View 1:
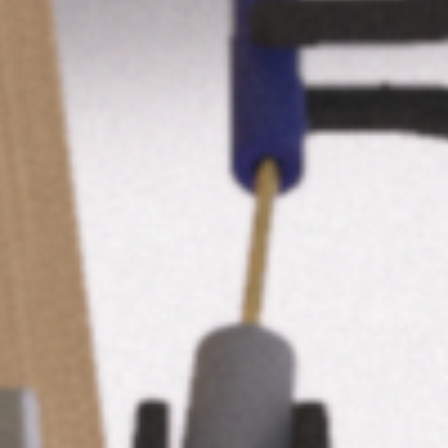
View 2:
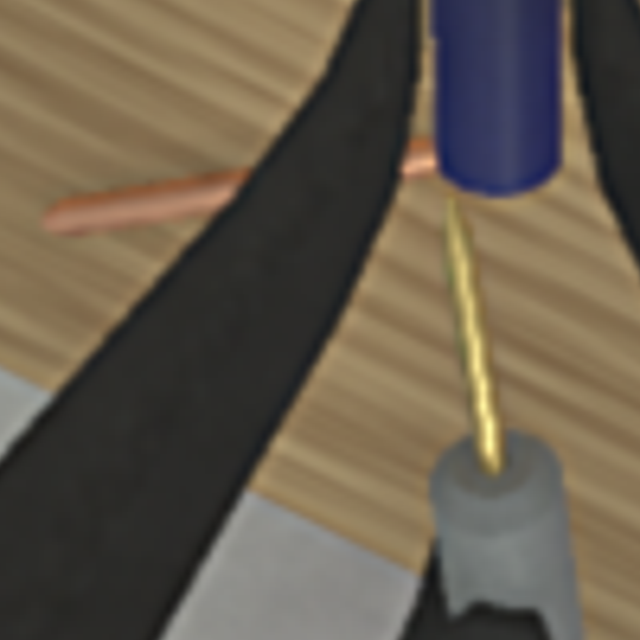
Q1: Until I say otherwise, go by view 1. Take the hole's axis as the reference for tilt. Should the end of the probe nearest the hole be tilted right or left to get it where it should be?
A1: left
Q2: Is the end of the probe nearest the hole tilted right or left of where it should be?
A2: right
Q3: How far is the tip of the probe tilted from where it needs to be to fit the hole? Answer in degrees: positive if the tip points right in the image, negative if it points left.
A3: +5.1°
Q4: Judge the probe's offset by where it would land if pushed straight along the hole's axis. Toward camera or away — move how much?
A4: 3.5 mm away from the camera.
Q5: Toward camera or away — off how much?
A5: 3.5 mm toward the camera.
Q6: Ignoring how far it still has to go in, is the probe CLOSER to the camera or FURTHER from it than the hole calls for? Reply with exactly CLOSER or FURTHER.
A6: CLOSER
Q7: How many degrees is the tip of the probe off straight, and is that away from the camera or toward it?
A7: 5.3°, toward the camera
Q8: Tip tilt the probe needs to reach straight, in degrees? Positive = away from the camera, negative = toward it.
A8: +5.3°
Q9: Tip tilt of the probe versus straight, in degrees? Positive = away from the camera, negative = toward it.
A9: -5.3°
